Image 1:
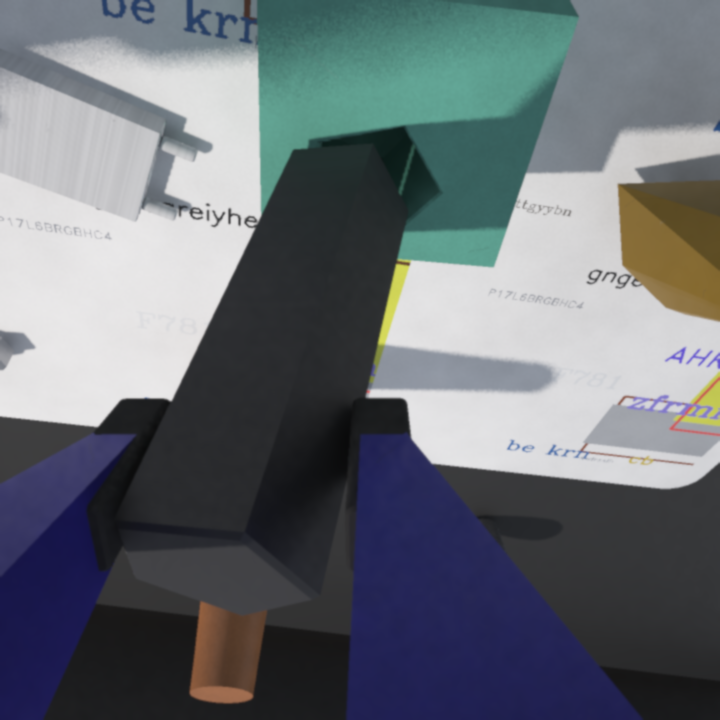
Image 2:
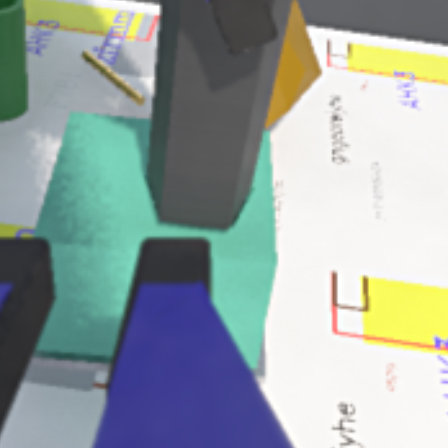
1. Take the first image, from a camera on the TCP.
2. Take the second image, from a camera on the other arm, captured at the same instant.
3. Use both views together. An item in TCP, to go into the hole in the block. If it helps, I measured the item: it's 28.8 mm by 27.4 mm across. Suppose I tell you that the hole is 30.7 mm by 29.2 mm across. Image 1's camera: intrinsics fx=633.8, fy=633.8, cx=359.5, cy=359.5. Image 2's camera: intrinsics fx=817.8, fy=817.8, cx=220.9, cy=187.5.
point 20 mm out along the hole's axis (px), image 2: (206, 132)

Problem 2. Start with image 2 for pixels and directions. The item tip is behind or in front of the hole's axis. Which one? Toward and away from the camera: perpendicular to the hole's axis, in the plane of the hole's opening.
in front

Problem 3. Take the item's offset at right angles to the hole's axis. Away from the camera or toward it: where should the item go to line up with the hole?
Away from it
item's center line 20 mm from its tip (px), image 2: (205, 139)

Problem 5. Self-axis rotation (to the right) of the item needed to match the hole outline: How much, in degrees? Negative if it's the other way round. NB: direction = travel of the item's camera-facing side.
2

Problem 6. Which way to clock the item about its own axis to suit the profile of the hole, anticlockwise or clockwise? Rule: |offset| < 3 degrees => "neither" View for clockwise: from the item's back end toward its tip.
neither
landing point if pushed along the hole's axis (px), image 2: (196, 207)
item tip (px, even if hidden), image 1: (344, 193)

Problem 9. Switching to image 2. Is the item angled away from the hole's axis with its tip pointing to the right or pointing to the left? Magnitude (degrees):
1 degree left
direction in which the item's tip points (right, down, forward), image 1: [0.18, -0.74, 0.65]
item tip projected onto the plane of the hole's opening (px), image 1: (344, 181)
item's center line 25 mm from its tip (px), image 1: (319, 264)
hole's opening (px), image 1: (372, 186)
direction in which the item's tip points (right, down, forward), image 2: [-0.12, 0.67, 0.73]
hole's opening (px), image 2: (199, 192)
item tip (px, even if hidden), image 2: (197, 192)
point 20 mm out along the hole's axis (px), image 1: (372, 239)

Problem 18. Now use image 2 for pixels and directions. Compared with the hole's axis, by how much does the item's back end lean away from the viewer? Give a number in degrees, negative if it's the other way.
-10

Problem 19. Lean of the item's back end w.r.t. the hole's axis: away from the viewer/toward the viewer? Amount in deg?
10 degrees toward

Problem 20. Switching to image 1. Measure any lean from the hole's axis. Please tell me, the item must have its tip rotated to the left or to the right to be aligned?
To the left.

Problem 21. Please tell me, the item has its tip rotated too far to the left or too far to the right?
Too far to the right.
